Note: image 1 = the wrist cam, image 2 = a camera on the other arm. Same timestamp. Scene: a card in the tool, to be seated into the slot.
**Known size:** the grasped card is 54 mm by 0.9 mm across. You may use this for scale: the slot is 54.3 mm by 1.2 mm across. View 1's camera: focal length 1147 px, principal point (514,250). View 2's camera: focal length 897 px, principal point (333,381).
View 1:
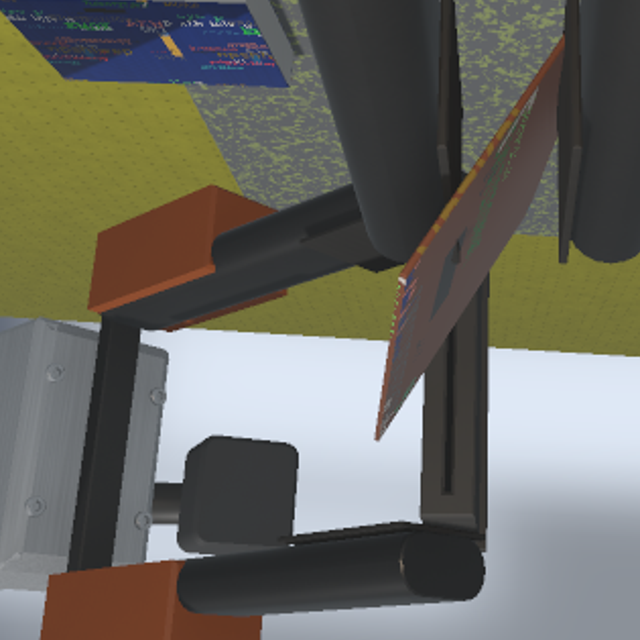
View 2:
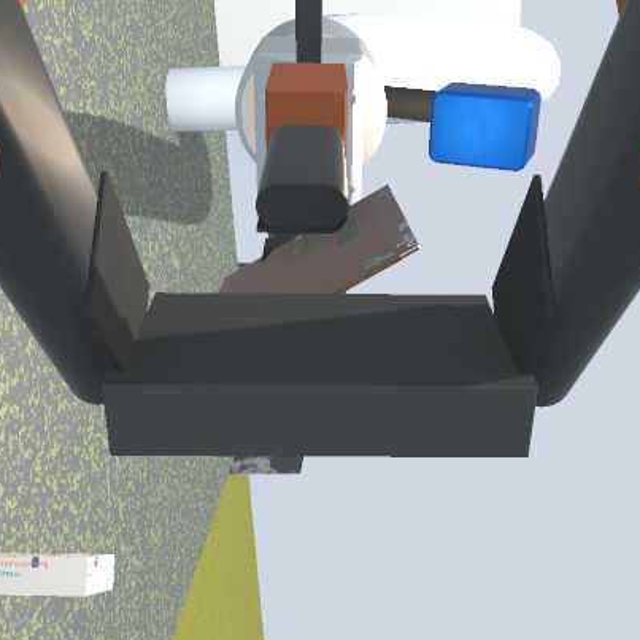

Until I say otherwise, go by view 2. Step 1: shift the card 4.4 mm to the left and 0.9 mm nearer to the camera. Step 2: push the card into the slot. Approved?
Not yet. That move goes the wrong way. Swing the card's back end 8.1 degrees nearer to the camera, pivoting on its tip. Turn it 30.4 degrees anticlockwise, as seen from its back end. Move the card 4.4 mm to the right and 0.9 mm nearer to the camera. Then push it straight in.
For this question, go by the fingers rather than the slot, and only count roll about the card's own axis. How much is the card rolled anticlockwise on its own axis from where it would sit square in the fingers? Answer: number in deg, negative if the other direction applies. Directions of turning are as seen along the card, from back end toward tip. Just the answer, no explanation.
-30.4
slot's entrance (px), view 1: (450,346)
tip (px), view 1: (454,320)
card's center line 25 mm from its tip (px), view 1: (469,274)
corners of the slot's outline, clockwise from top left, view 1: (450,218), (456,218), (451,485), (444,485)
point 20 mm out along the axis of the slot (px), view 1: (445,312)
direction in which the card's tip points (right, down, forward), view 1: [-0.14, 0.36, 0.92]
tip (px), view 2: (298,315)
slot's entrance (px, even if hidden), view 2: (320,316)
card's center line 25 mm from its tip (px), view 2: (301,284)
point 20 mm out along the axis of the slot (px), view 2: (321,278)
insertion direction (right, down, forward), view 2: [0.01, 0.47, -0.88]
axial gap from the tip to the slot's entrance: 2.1 mm
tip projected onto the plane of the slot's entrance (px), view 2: (298,319)
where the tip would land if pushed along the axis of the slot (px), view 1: (455,323)
